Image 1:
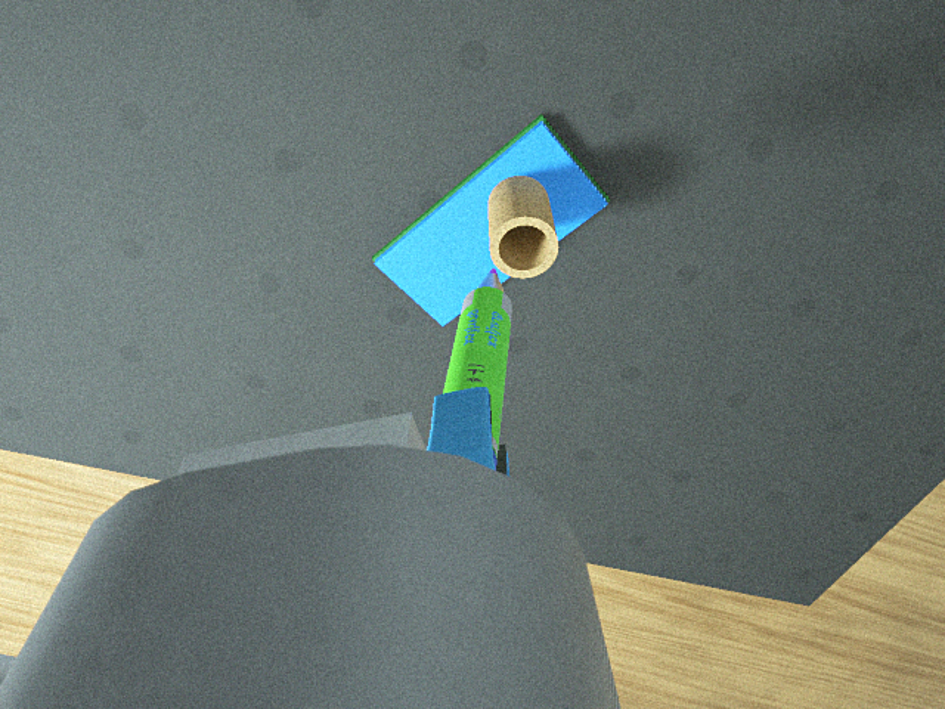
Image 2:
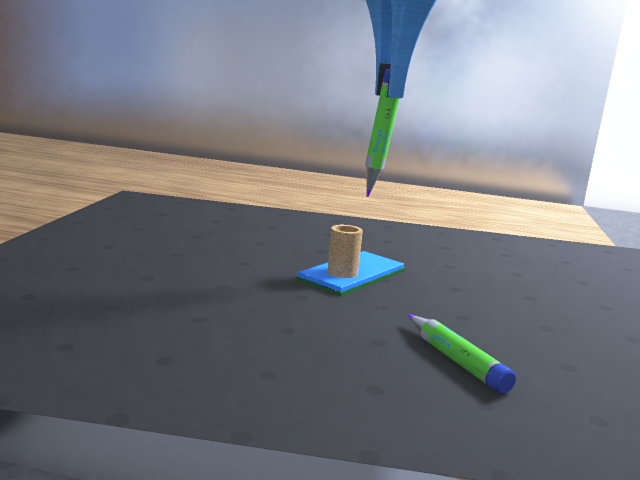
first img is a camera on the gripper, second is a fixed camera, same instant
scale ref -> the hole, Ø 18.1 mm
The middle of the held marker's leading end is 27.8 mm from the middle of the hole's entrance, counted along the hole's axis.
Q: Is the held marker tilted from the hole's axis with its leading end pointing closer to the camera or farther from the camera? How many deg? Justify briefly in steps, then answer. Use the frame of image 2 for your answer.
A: If it were straight, the held marker would be seen about 78° from end-on
It's seen about 78° from end-on
Its tail end leans 78 - 78 = 0°
Answer: 0 deg
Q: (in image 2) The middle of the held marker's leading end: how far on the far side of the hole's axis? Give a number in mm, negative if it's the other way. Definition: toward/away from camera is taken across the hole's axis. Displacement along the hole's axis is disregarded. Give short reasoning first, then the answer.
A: Image 2: leading end at (367, 196), hole at (347, 228)
Image 1: leading end at (493, 270), hole at (524, 248)
Let g be the gap along the axis, d the offset away from image 2's camera, and s the offset to the right in image 2
s ≈ 13.1 mm
In image 2 it looks 25.7 mm out along the axis: 0.97 g + 0.26 d = 25.7
In image 1 it looks 5.4 mm out along the axis: 0.48 g + 0.81 d - 0.35 s = 5.4
Solving: g = 27.6 mm, d = -4.0 mm
Answer: -4.0
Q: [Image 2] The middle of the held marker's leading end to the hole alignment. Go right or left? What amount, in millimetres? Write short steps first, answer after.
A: Leading end at (367, 196), hole at (347, 228)
Gap along the axis ≈ 27.8 mm
Pushed straight in, it lands at (363, 232)
Its miss has a component of 16.8 px right
Scale that way ≈ 1.29 px/mm
Offset = 16.8 / 1.29 = 13.0 mm
Answer: Left, 13.0 mm
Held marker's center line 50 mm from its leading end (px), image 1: (478, 362)
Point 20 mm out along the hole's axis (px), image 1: (527, 277)
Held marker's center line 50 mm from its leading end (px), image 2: (381, 131)
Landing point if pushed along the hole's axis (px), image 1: (491, 230)
